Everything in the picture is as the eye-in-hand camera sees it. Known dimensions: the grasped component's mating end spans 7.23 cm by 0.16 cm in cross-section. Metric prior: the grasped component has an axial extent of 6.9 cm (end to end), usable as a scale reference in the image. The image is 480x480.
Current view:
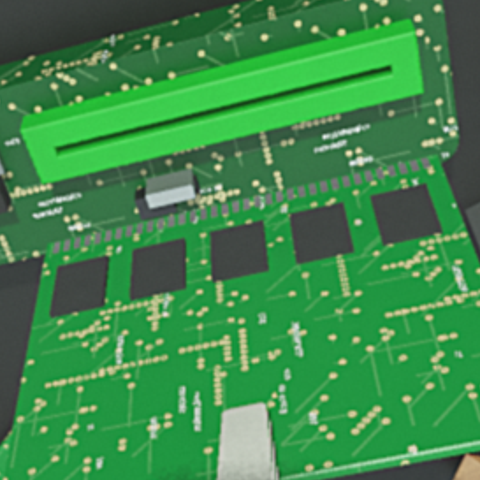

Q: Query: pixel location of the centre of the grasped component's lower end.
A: [237, 203]
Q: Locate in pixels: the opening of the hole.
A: [219, 112]
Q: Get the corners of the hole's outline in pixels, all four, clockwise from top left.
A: [57, 147], [387, 66], [388, 76], [61, 156]
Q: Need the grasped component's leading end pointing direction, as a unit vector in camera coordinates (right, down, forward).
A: [0.00, -0.62, 0.78]
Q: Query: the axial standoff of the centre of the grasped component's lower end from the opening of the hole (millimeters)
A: 38.2
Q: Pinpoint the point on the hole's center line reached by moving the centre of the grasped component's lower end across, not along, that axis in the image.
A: [224, 207]
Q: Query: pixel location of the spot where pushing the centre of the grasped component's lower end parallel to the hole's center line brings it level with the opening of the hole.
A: [230, 109]
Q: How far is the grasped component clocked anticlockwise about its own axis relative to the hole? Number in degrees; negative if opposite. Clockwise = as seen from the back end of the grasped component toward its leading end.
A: 0
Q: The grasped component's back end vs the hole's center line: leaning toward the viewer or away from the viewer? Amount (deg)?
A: 0 deg
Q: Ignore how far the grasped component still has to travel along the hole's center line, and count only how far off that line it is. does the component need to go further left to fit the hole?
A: yes
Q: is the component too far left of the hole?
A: no
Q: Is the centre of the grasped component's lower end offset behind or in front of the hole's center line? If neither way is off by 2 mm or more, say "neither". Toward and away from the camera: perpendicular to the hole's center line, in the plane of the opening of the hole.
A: neither
